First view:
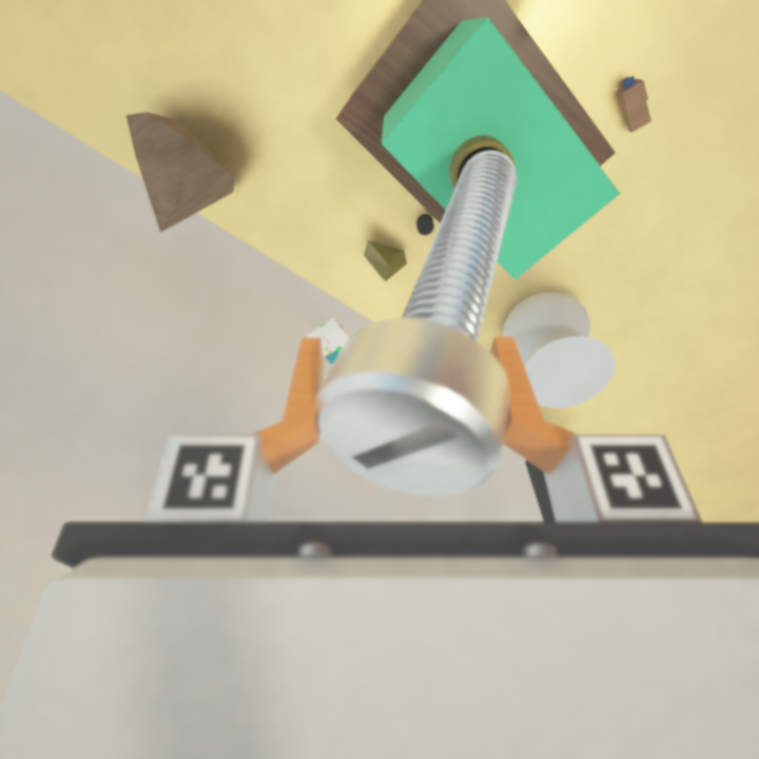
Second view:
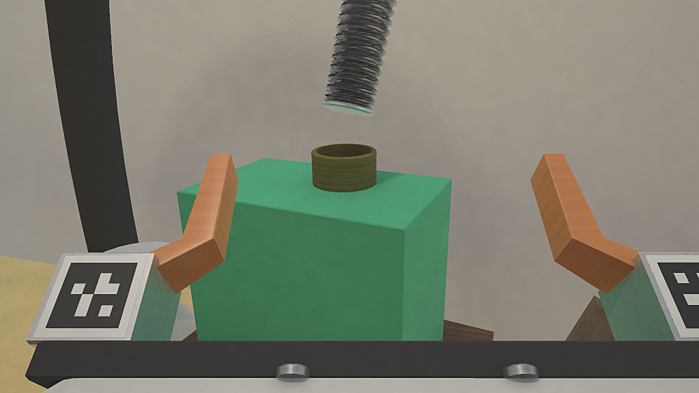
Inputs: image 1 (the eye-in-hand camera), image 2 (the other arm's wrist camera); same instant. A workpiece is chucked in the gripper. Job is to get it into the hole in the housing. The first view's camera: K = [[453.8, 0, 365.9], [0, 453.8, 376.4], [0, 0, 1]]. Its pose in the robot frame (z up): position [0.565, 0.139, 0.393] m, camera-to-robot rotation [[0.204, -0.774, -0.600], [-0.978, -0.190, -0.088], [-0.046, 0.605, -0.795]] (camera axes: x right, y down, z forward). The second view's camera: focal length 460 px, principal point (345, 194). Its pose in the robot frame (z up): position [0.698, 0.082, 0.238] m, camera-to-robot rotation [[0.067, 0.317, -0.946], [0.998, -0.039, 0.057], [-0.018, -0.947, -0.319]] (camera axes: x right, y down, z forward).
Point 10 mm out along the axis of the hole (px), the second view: (343, 123)

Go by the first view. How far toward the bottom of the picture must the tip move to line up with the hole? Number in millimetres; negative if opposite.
3.0

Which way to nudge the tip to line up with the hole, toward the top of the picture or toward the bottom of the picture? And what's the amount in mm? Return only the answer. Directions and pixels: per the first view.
3.0 mm down
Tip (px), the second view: (347, 110)

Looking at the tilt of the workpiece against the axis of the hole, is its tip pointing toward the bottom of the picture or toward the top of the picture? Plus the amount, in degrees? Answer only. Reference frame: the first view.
10 degrees up

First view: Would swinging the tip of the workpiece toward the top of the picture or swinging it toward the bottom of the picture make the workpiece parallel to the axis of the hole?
Down
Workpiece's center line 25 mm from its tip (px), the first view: (478, 209)
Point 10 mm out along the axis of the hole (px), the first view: (487, 182)

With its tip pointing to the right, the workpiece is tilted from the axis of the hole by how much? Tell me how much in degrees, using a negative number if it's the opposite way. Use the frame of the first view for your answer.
16

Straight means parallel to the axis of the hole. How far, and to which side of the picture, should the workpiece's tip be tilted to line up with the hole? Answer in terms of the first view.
16° to the left
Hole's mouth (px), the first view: (483, 175)
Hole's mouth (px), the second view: (343, 150)
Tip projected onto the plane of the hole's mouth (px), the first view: (482, 167)
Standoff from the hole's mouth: 15.2 mm

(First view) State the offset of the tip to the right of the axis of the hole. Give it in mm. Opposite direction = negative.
-0.7
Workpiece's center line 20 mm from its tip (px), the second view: (358, 55)
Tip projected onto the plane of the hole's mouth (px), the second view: (347, 151)
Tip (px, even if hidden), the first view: (489, 177)

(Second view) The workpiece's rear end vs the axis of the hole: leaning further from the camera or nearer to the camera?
Further

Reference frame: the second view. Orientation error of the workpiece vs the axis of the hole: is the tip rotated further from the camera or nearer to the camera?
Nearer

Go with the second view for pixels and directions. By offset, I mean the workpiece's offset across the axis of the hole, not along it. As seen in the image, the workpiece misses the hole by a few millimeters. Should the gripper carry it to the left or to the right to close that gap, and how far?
To the left, 1.5 mm

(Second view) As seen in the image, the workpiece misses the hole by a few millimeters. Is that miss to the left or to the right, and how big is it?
To the right, 1.5 mm
